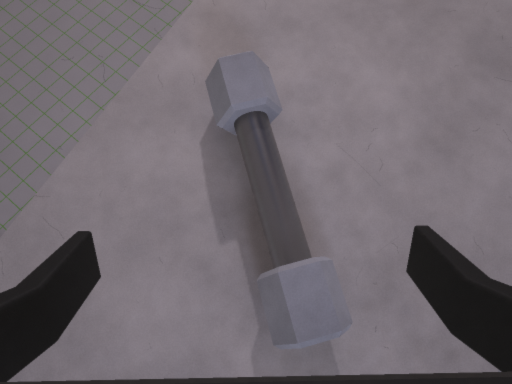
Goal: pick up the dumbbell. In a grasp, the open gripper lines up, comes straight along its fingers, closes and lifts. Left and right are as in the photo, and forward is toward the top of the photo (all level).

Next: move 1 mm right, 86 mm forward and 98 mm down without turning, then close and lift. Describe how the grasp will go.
It slips out of the fingers as they lift.

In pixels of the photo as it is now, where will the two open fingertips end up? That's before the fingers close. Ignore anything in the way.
[185, 140] and [327, 138]

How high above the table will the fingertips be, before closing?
30 mm
